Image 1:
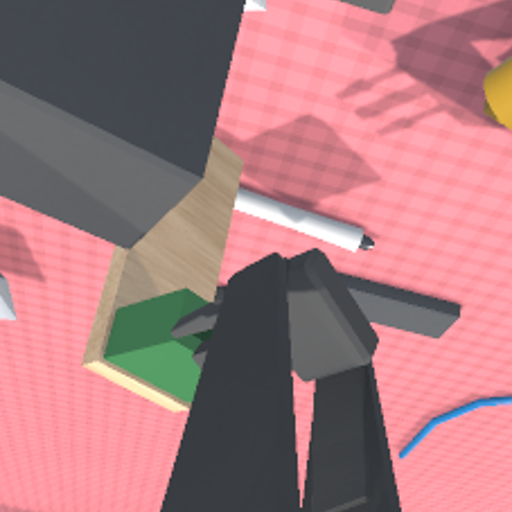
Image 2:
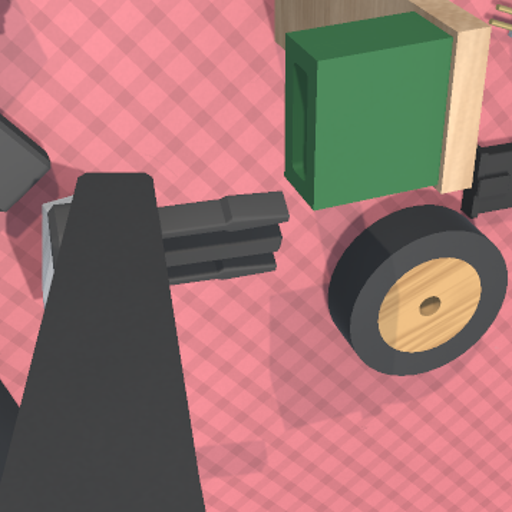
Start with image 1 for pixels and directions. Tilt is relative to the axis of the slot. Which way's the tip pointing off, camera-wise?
Toward the camera.

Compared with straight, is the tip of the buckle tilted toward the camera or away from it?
The tip is tilted 4° toward the camera.

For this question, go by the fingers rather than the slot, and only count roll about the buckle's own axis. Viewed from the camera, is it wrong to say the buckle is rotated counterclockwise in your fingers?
Yes

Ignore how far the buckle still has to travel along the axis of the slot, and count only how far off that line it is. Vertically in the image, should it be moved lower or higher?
Higher

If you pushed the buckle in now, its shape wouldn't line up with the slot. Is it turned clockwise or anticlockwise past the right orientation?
It's turned clockwise past it.

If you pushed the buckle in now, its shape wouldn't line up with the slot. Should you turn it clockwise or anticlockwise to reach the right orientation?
Turn it anticlockwise.

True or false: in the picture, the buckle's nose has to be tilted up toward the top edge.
True

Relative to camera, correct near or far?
Far

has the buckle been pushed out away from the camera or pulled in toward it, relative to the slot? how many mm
pulled in toward the camera, 16 mm

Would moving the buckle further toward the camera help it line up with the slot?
No
